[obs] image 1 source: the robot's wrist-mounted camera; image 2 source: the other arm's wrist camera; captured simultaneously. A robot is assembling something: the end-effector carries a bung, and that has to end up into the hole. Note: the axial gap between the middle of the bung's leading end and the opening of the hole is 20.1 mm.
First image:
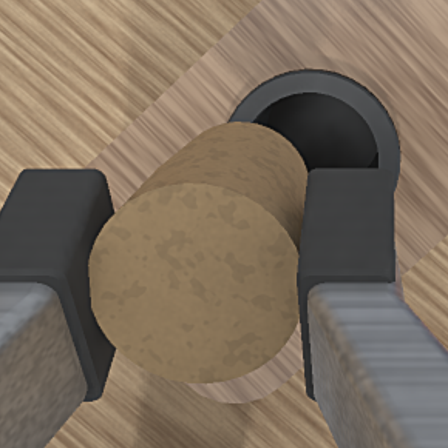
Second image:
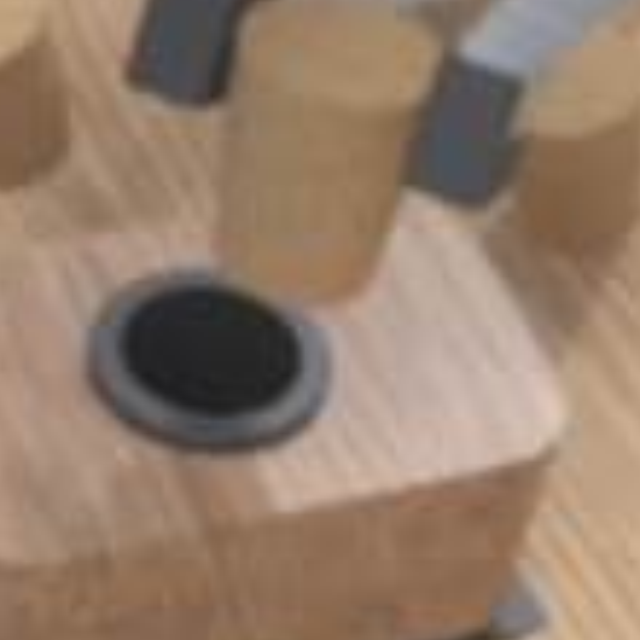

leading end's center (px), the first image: [241, 187]
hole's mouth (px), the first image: [309, 160]
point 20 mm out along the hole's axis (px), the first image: [295, 189]
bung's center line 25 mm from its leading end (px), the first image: [204, 266]
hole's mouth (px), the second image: [211, 350]
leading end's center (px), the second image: [293, 257]
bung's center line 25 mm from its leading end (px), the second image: [334, 82]
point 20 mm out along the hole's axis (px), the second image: [233, 233]
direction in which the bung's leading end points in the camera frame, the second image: [-0.25, 0.80, 0.54]
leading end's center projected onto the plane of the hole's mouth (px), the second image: [268, 373]
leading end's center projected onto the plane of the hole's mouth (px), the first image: [263, 158]

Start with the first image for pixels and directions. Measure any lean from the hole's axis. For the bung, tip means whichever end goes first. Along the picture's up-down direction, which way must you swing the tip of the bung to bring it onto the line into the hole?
Downward

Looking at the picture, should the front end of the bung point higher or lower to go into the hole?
lower

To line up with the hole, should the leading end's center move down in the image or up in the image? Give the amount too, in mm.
down, 0.3 mm

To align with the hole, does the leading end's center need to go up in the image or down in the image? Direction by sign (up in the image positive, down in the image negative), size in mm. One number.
-0.3

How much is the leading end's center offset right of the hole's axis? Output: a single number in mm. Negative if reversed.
-7.8

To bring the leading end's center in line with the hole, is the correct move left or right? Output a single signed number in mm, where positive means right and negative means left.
7.8
